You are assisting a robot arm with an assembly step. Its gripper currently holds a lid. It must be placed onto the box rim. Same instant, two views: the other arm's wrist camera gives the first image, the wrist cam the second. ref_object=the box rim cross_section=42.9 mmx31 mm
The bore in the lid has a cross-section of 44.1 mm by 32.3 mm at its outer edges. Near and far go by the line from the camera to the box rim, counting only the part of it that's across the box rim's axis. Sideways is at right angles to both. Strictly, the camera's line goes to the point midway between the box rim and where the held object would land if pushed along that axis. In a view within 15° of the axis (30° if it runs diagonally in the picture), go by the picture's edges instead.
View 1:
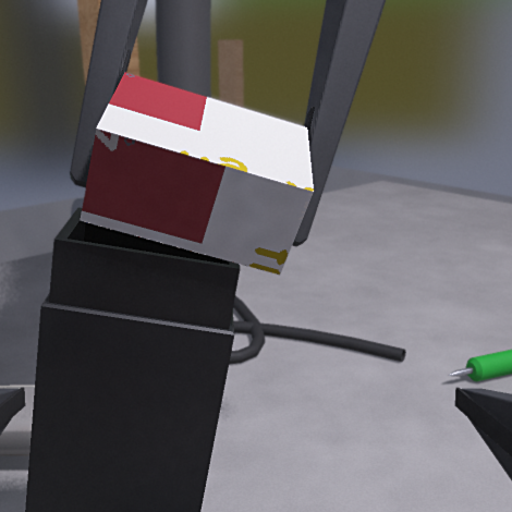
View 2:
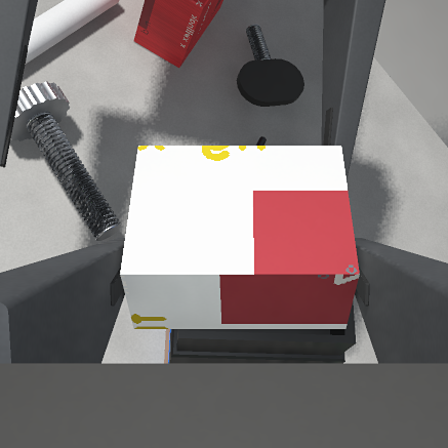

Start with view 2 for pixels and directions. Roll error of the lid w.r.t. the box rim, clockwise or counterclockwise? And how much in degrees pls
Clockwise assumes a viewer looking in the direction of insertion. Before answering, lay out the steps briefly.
Across its leading end, its midline runs from (141, 263) to (337, 263)
Matched to the box rim, that would run from (141, 264) to (337, 263)
So it's rolled about 1° clockwise
Answer: Clockwise, 1°
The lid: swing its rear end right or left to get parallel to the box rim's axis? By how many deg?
Right, 12°
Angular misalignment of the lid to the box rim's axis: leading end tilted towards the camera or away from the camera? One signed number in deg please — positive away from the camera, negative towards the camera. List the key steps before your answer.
Leading end at (239, 263)
20 mm back along its center line: (239, 211)
If it were straight, that would be at (250, 234)
The difference has a component of 17.8 px away from the camera
At about 4.35 px/mm, that's 17.8 / 4.35 = 4.1 mm
Its rear end leans asin(4.1 / 20) = 12° that way, so its leading end points towards the camera
Answer: -12
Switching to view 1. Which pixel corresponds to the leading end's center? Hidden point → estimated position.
(189, 212)
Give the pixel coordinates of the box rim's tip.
(153, 236)
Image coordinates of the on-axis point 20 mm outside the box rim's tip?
(164, 155)
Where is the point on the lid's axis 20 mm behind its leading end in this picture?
(210, 137)
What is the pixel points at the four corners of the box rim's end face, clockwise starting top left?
(78, 207), (236, 233), (240, 269), (53, 239)
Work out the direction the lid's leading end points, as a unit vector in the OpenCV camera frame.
[-0.29, 0.75, 0.59]
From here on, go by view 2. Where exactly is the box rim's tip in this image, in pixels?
(267, 277)
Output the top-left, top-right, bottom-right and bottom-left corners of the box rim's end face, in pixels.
(184, 216), (347, 224), (356, 343), (178, 338)
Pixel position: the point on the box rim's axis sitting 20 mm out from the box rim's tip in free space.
(281, 251)
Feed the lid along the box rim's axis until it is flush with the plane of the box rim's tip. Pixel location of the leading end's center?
(236, 273)
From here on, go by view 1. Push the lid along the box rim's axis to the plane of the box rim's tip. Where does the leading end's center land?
(184, 241)
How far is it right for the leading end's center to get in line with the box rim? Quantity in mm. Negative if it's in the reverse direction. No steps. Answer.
-7.8
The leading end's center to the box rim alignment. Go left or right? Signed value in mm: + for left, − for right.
7.8
